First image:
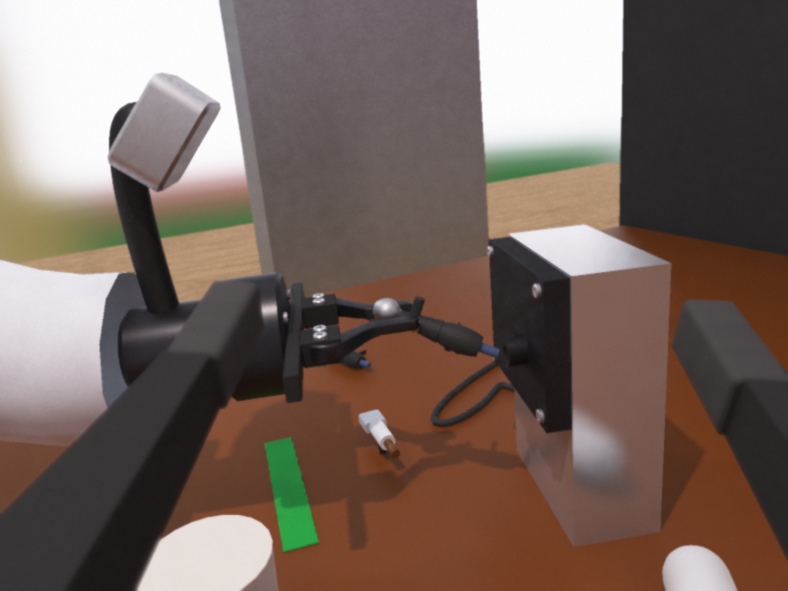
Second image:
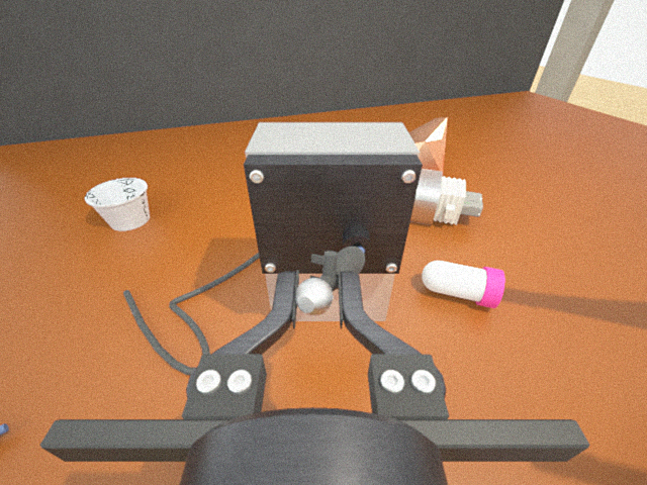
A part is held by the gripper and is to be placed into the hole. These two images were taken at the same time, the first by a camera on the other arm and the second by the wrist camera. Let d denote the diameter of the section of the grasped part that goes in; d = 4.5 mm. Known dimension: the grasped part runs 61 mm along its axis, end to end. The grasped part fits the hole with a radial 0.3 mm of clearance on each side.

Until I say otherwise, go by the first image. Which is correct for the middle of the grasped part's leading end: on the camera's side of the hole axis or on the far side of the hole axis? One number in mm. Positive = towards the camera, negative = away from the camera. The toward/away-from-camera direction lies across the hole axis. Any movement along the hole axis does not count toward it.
+1.2
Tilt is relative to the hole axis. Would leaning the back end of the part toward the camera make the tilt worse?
No
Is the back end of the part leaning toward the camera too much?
No
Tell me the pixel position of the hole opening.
(504, 351)
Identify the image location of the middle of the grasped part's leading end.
(498, 353)
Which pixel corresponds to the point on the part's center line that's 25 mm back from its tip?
(447, 334)
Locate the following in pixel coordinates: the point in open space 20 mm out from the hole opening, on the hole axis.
(462, 357)
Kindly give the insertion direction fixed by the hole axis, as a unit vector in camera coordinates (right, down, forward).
[0.99, -0.12, 0.11]
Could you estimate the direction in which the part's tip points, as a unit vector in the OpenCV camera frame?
[0.92, 0.34, -0.18]
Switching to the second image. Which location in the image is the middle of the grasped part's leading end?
(360, 251)
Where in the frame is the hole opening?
(357, 246)
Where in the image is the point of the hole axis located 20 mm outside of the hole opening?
(360, 274)
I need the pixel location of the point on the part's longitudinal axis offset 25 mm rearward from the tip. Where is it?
(343, 267)
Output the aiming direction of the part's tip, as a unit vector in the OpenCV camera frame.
[0.39, -0.26, 0.88]
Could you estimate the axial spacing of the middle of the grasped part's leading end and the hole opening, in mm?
3.5
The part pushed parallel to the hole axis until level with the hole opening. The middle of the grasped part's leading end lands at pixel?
(359, 246)
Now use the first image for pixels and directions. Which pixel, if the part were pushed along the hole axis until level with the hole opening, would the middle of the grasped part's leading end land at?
(505, 352)
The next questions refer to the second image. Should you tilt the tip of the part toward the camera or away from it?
toward
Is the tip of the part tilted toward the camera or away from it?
away
